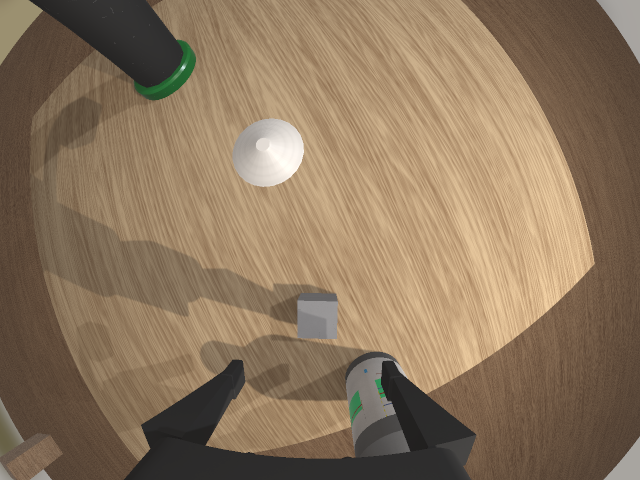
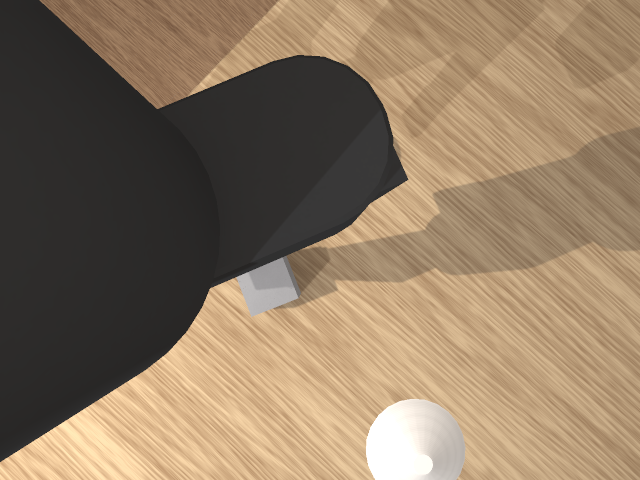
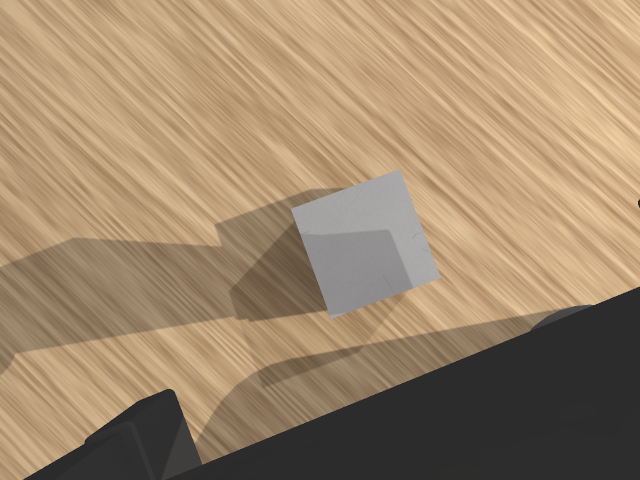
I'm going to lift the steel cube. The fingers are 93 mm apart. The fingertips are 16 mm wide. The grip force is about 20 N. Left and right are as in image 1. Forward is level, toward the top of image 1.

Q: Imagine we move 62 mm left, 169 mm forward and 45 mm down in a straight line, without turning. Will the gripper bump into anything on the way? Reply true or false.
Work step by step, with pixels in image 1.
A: Path of the gripper's tip: (311, 375) to (242, 146)
Height above the table: 93 mm to 48 mm
Nothing is in the way.
Answer: false
